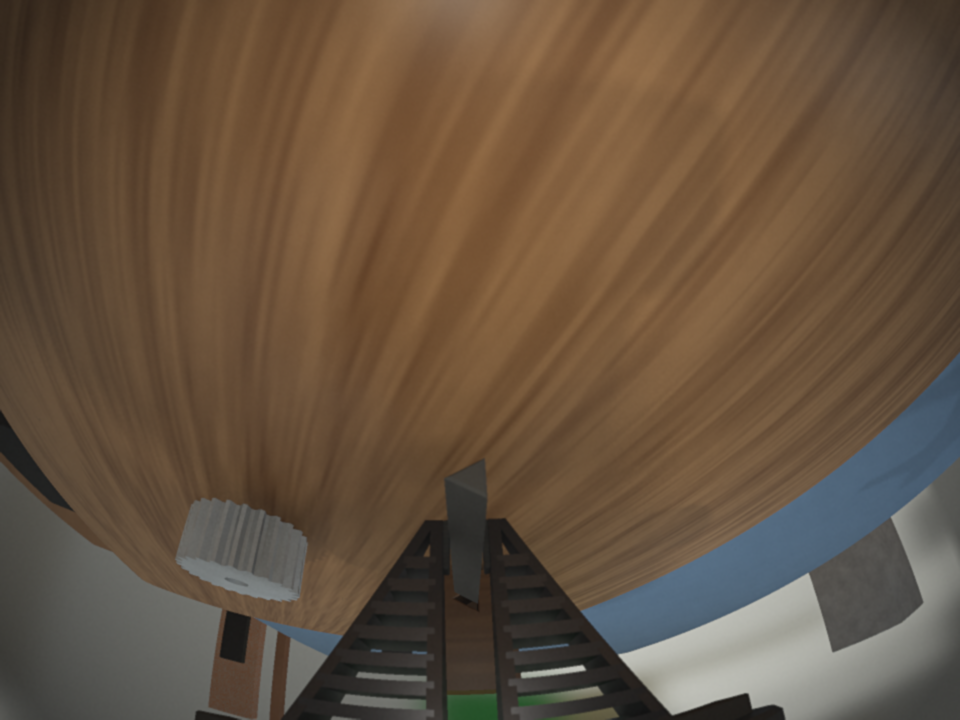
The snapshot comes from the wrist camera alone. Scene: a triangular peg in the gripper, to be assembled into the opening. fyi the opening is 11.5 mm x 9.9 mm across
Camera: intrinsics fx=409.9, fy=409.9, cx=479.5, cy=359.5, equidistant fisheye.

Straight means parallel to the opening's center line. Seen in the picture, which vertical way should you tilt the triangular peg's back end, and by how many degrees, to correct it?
Down, 2°

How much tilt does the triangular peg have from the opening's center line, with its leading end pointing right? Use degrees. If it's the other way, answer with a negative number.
-1

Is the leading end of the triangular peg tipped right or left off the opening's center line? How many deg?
1° left

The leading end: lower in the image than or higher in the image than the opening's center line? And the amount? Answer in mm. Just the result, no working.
0 mm
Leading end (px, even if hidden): (469, 592)
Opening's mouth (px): (469, 597)
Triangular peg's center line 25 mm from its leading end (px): (470, 572)
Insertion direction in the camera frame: [-0.01, 0.72, 0.69]
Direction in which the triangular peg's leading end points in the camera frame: [-0.03, 0.75, 0.66]

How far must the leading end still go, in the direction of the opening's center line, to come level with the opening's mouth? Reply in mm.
Unclear when looking along the axis: about 3 to 22 mm. A look from the side would settle it.
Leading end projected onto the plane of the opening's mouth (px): (469, 597)
